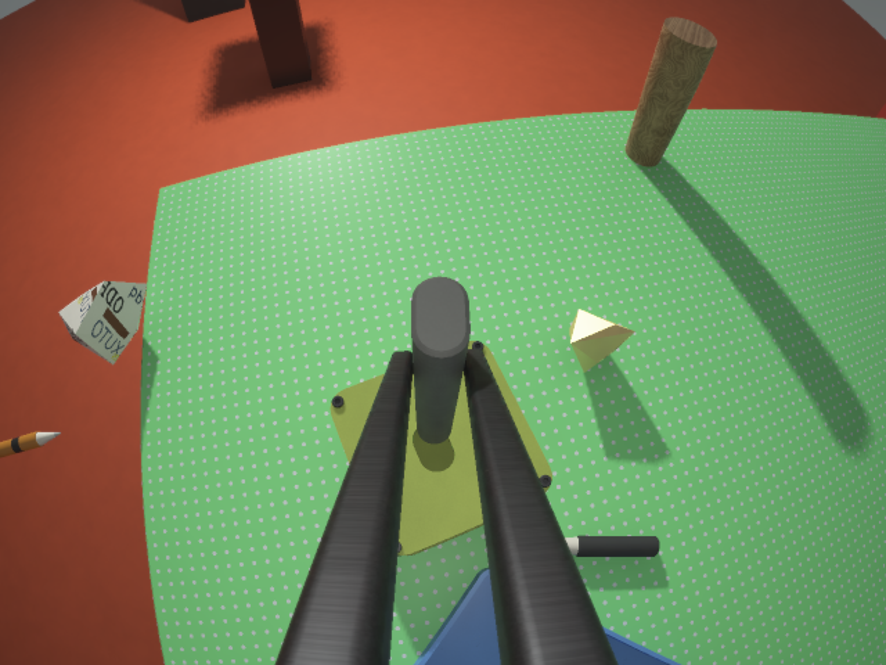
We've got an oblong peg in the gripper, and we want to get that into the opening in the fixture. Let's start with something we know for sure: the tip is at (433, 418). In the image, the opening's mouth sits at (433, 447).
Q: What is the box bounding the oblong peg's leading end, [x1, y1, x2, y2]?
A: [419, 396, 448, 441]
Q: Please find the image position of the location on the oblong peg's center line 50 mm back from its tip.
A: (436, 374)
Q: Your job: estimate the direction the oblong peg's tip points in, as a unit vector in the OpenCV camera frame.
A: [-0.03, 0.45, 0.89]
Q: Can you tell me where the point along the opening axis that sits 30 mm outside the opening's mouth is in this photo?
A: (432, 431)
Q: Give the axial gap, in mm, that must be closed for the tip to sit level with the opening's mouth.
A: Unclear when looking along the axis: about 30 to 55 mm. A side view would settle it.
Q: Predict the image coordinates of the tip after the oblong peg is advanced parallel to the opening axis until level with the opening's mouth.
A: (434, 441)
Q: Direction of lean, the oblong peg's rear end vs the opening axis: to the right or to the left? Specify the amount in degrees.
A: right, 1 deg
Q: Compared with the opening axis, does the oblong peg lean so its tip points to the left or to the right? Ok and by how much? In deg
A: left, 1 deg
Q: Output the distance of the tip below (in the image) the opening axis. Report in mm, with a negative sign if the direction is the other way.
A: -2.9
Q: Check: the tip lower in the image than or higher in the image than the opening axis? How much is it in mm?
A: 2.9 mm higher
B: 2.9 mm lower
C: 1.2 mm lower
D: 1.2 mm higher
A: A
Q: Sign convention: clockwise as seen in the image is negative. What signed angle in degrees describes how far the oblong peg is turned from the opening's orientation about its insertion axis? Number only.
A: -22
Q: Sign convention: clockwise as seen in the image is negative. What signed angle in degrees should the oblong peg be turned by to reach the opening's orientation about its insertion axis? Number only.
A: 22
